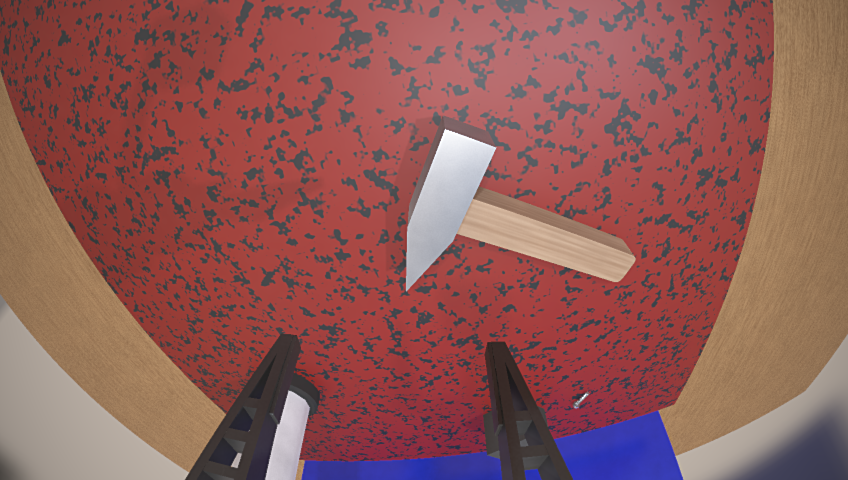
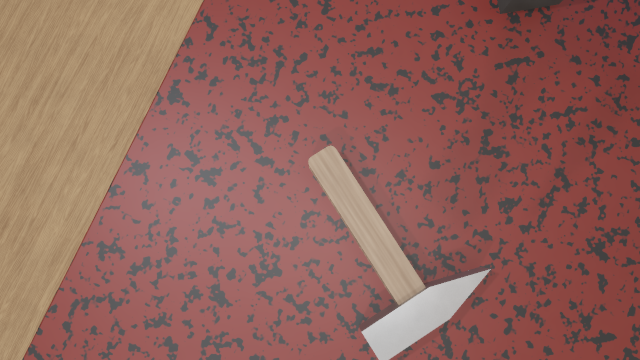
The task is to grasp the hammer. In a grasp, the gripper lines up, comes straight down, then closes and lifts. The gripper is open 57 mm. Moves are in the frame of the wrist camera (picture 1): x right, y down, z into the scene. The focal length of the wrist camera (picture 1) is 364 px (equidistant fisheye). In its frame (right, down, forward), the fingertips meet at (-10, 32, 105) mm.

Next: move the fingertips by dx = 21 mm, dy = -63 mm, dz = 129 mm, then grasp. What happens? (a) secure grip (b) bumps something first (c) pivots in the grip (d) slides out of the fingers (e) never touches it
a

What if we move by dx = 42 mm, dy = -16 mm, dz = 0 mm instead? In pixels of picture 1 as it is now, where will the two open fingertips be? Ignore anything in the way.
(435, 291) and (612, 290)

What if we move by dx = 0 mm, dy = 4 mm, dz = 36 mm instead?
(328, 326) and (470, 331)

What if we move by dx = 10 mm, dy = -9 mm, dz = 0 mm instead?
(327, 313) and (518, 317)

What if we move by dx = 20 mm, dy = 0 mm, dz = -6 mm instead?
(359, 350) and (555, 350)

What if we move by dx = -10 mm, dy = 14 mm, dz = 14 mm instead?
(289, 365) and (450, 374)

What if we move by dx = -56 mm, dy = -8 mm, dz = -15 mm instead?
(132, 311) and (284, 330)

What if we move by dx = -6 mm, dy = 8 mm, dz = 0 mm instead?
(283, 363) and (465, 373)

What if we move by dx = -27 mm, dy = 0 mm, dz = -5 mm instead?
(216, 338) and (393, 353)
